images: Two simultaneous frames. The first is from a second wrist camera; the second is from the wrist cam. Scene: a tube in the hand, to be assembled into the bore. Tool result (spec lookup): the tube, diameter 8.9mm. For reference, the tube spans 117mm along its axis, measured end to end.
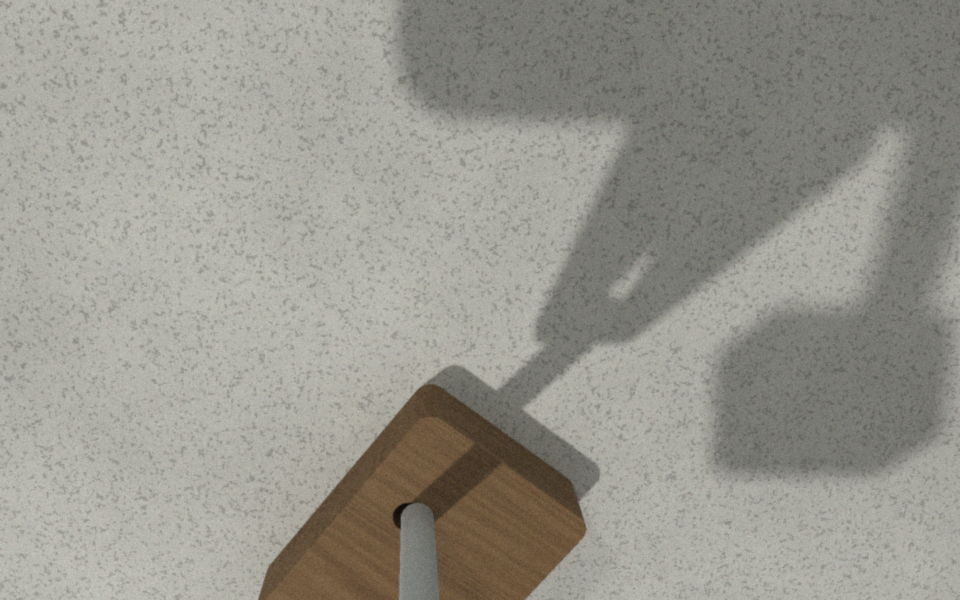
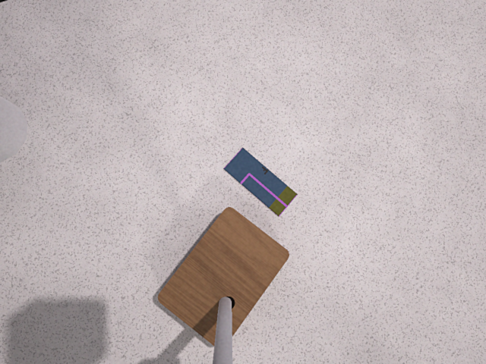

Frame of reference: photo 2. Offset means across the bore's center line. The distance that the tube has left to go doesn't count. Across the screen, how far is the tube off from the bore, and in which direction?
2 mm to the left
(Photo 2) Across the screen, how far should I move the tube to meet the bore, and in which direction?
2 mm to the right
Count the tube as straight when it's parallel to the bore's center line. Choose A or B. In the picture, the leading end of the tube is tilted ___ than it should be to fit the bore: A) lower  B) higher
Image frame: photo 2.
B
